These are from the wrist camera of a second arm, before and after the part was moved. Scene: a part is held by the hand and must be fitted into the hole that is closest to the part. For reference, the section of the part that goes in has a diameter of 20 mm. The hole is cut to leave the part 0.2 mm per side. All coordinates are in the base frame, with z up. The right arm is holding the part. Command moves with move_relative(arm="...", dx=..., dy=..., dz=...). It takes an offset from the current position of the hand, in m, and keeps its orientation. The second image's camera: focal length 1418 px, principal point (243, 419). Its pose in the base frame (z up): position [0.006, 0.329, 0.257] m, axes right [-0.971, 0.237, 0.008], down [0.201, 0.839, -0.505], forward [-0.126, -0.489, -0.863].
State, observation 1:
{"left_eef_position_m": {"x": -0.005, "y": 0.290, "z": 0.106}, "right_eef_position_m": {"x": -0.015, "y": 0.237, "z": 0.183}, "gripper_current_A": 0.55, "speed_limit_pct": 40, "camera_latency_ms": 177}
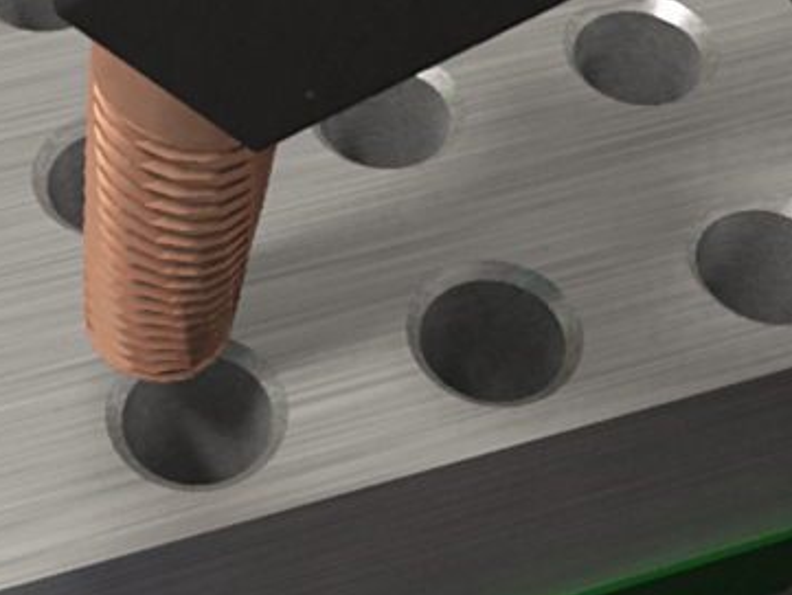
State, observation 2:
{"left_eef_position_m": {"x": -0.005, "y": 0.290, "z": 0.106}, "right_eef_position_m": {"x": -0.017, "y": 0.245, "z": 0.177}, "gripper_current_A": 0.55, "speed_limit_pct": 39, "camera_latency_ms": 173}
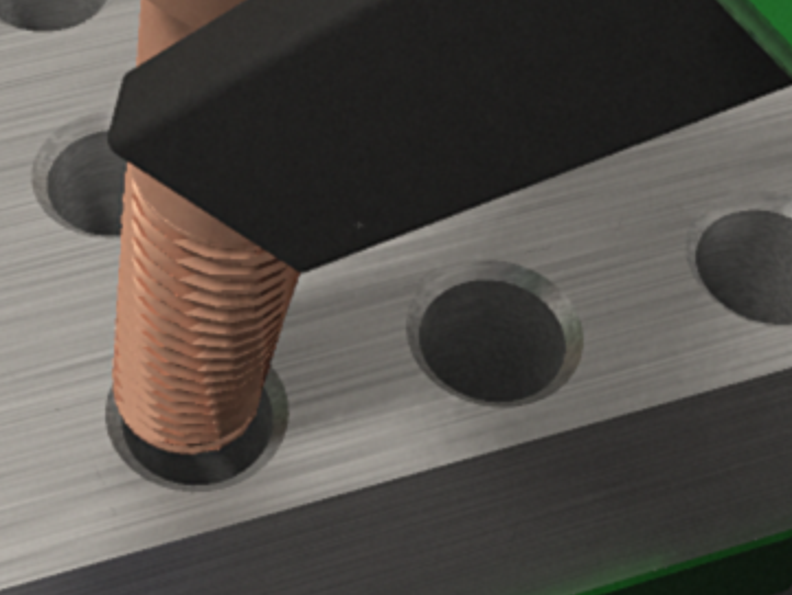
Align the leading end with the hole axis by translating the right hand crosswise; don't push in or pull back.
move_relative(arm="right", dx=-0.001, dy=0.002, dz=0.000)

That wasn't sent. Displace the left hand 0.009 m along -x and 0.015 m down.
move_relative(arm="left", dx=-0.009, dy=0.000, dz=-0.015)
